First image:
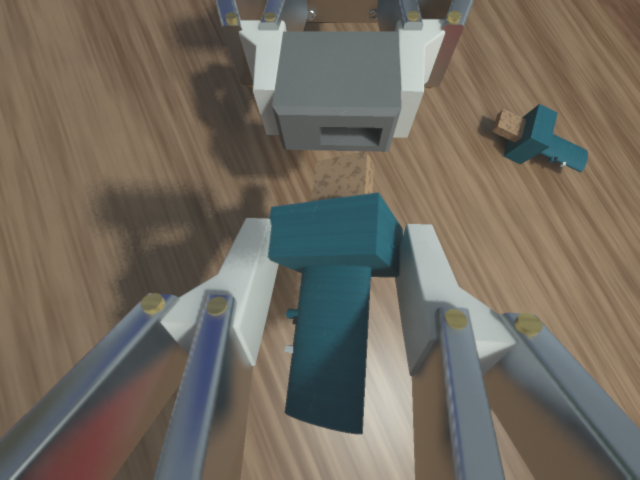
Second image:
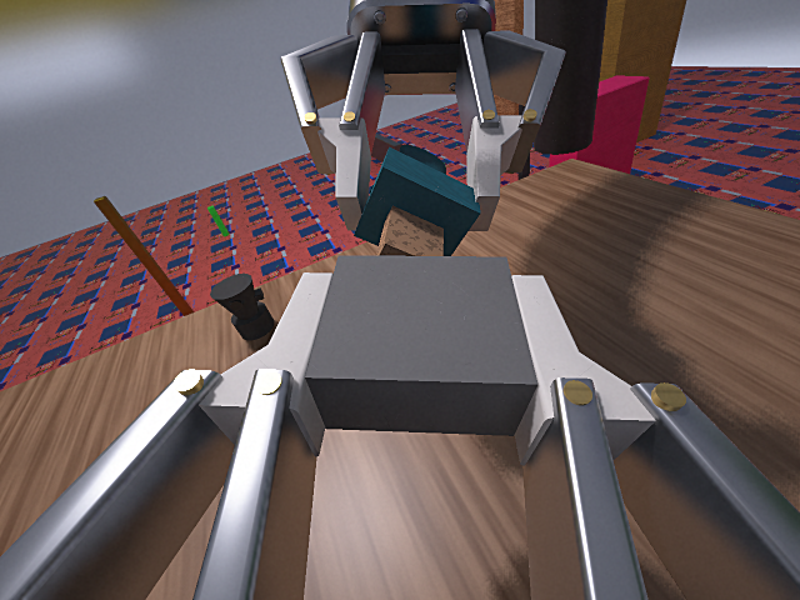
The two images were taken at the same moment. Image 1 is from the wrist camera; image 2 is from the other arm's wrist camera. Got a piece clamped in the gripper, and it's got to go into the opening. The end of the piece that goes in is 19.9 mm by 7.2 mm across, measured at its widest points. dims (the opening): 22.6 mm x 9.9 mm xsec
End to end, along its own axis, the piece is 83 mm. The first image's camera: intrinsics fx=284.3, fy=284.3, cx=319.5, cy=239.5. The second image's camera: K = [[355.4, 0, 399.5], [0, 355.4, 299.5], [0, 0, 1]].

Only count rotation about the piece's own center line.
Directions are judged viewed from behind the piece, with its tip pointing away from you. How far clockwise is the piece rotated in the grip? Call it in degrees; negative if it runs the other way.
-25.5
